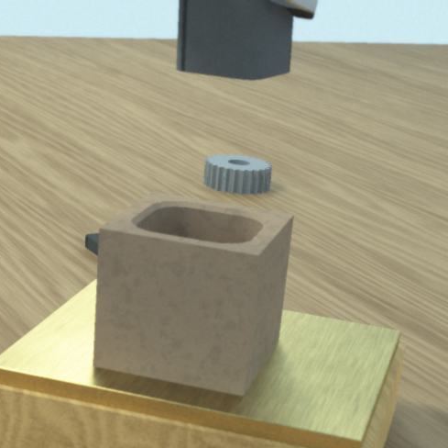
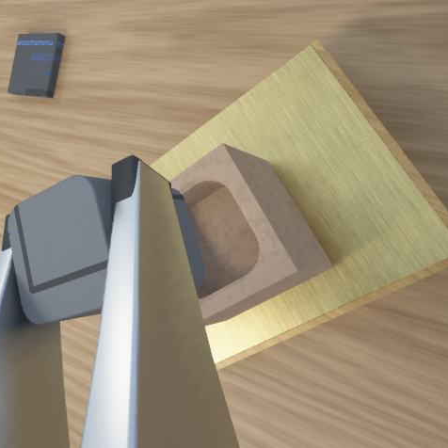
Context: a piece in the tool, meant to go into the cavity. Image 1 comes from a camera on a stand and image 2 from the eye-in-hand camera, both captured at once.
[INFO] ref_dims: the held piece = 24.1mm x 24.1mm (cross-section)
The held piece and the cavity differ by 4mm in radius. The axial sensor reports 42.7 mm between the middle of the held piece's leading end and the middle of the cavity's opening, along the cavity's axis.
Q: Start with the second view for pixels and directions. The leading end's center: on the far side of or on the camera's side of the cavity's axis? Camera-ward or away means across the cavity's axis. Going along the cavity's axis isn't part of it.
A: Camera's side
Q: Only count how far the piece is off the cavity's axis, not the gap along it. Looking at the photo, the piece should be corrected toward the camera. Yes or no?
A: No
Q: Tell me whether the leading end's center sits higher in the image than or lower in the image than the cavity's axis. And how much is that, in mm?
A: Lower, 2 mm
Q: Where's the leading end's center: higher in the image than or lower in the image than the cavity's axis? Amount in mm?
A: Lower, 2 mm
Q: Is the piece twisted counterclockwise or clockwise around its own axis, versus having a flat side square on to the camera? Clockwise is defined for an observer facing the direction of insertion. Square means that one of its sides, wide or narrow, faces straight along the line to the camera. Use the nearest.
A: Counterclockwise
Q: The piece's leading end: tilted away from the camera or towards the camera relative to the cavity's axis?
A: Towards
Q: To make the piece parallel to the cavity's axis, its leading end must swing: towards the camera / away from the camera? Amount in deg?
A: Away, 2°
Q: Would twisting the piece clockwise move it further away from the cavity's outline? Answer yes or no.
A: Yes
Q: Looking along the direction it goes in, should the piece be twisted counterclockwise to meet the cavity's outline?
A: Yes.
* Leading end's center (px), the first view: (233, 70)
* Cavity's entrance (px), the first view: (201, 221)
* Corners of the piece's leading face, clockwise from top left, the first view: (169, 70), (214, 61), (295, 71), (254, 81)
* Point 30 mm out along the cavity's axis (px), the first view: (210, 112)
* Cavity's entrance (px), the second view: (198, 239)
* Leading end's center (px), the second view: (151, 248)
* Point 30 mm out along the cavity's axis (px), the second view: (146, 238)
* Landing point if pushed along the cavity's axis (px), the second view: (227, 248)
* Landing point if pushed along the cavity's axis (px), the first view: (218, 231)
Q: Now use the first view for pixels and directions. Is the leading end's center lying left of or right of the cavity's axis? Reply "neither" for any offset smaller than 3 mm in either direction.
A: Right
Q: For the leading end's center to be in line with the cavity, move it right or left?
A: Left
